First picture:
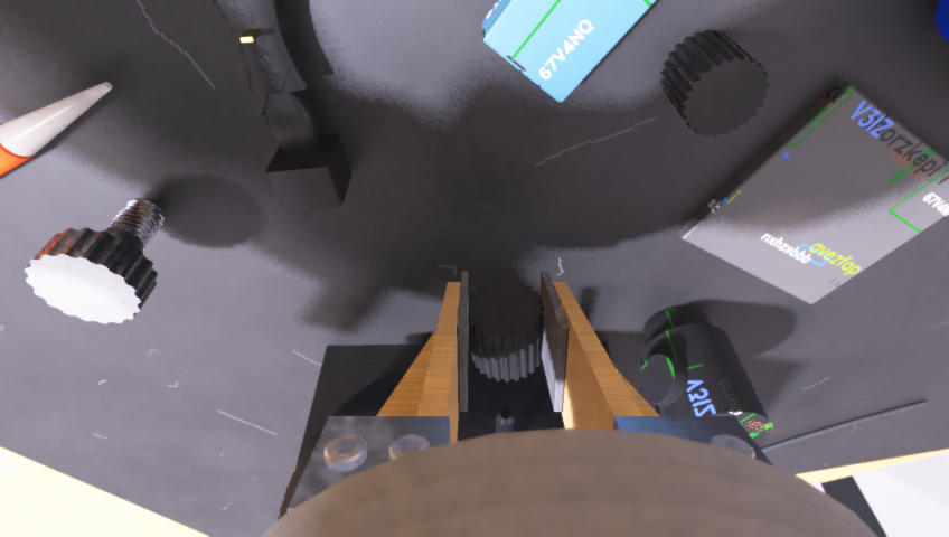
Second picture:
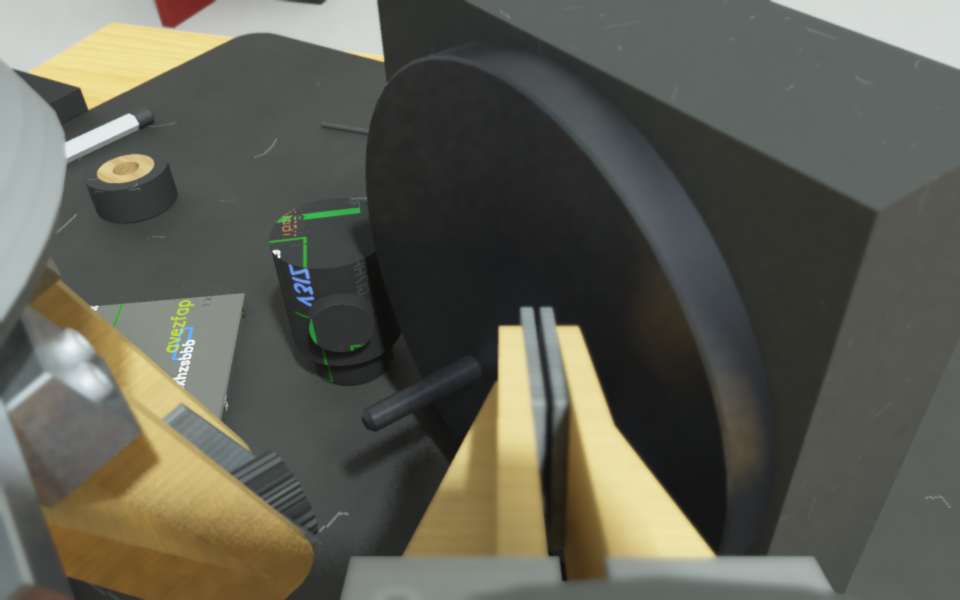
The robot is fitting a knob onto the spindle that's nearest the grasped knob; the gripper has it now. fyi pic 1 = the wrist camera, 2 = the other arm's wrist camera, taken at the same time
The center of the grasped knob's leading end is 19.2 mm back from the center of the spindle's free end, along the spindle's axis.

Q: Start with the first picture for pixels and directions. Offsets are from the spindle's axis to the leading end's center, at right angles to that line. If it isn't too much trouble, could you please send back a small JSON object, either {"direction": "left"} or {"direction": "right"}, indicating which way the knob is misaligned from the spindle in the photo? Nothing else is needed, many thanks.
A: {"direction": "left"}

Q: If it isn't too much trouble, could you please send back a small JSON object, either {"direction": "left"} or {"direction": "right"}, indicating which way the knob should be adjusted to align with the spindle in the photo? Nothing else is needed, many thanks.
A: {"direction": "right"}

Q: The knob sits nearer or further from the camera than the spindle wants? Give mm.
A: Further, 9 mm.

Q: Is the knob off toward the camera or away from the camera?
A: away from the camera

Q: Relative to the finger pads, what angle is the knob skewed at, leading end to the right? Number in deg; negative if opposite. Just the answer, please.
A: +4

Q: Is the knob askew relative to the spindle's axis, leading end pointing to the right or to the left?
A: Right

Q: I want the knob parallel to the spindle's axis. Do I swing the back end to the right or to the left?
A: Right
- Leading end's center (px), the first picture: (506, 351)
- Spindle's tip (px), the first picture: (505, 414)
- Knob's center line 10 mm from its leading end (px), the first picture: (505, 330)
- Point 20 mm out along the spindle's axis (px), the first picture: (508, 377)
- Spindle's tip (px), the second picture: (364, 423)
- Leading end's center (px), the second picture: (292, 491)
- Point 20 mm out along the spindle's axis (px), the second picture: (281, 466)
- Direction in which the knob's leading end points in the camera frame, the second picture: [0.77, -0.43, 0.48]
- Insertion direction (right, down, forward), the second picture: [0.81, -0.40, 0.43]
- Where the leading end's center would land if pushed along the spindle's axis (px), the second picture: (369, 450)
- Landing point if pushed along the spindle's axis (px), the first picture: (504, 387)

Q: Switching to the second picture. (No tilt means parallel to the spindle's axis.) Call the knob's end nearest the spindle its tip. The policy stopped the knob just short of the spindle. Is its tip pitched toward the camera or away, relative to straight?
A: Its tip is pitched away from the camera.

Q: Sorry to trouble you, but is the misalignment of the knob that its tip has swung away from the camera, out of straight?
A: Yes
